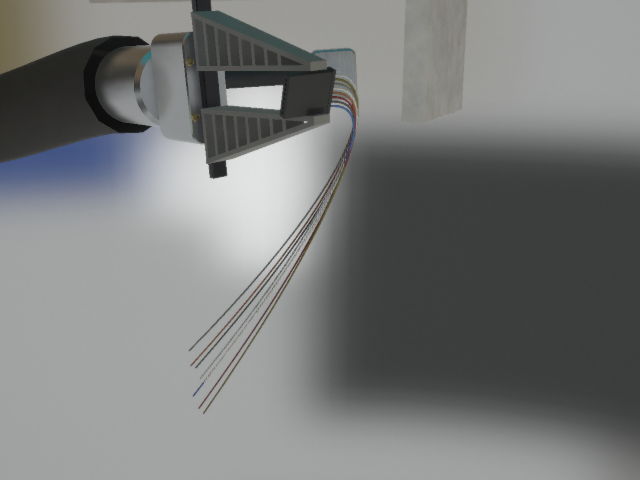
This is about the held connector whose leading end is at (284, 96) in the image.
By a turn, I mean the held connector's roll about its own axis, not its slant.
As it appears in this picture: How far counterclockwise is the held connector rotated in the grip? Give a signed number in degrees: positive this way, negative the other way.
-19.2

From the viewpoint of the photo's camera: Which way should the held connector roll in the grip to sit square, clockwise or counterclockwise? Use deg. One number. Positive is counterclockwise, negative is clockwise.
19.2

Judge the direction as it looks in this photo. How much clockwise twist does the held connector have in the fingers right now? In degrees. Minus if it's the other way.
19.2
